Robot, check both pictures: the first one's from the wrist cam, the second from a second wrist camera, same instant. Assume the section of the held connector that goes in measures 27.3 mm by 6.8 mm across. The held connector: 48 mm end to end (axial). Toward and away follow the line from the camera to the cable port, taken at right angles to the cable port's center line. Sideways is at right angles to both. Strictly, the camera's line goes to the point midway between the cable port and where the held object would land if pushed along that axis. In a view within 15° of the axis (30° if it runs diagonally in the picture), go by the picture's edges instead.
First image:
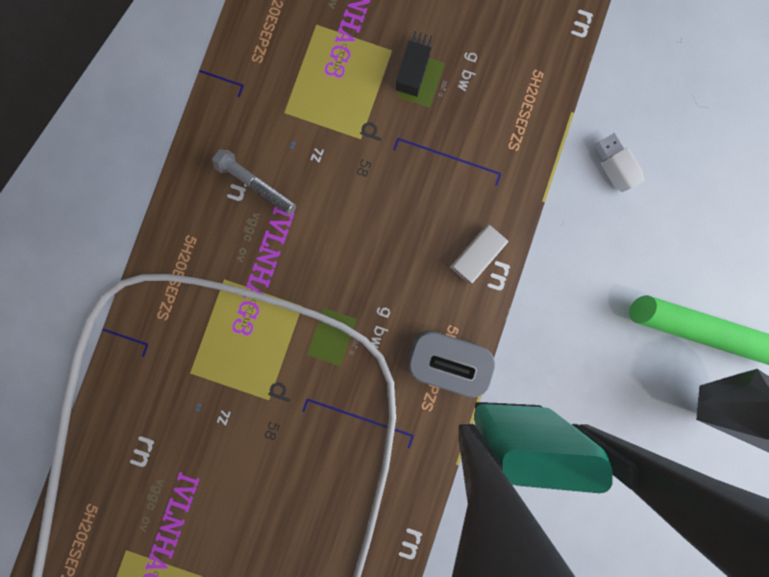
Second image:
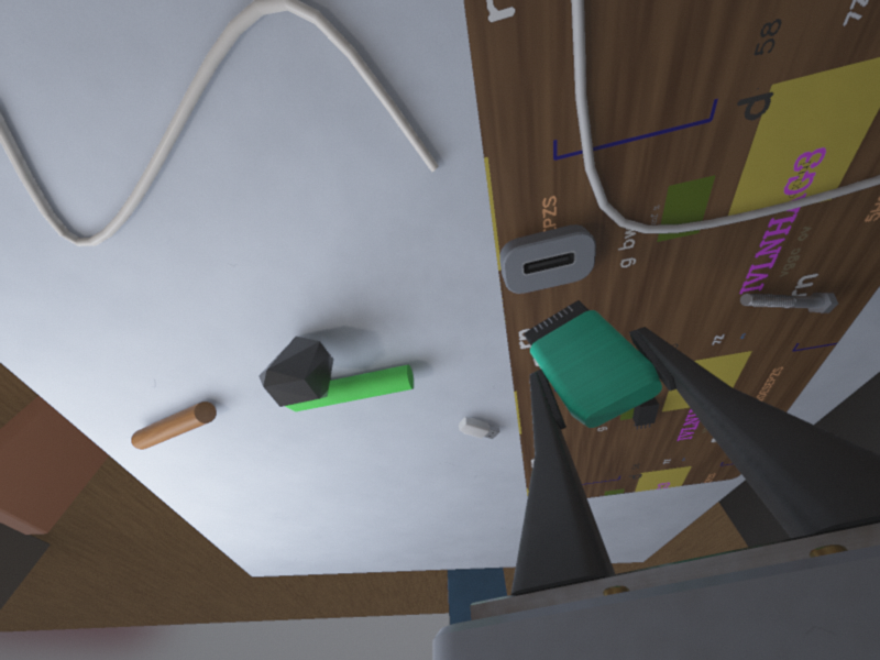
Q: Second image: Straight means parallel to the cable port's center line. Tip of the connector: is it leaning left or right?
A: Left.
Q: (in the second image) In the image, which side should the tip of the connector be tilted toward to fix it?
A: Right
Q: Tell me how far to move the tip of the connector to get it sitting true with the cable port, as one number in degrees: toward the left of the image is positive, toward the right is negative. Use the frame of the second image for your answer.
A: -10°
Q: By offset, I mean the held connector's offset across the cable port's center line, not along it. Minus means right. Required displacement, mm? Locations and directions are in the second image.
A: -10.9 mm
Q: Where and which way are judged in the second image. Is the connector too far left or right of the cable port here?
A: left
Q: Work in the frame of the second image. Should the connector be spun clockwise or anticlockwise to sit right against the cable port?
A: clockwise
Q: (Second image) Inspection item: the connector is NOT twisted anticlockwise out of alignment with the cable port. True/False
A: False
